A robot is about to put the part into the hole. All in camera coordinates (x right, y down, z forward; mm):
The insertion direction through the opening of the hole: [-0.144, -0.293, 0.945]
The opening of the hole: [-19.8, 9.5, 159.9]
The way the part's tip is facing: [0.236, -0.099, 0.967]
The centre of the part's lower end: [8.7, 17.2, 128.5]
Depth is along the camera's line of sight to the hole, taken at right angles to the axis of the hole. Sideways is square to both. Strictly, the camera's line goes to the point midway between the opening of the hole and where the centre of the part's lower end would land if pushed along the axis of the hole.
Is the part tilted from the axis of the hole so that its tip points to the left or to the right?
right
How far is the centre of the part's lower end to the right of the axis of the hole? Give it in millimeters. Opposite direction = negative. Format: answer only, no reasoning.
23.4
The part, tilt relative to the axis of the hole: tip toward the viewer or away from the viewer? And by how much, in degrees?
17° away
